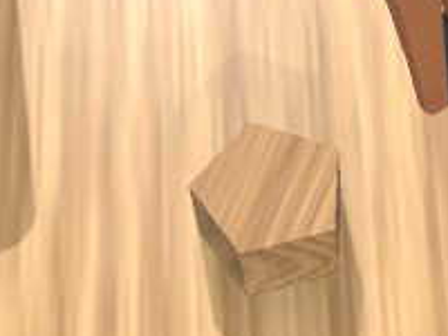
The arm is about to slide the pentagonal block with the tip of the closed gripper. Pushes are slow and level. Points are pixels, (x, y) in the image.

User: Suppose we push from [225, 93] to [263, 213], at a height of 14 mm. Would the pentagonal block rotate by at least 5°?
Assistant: No.
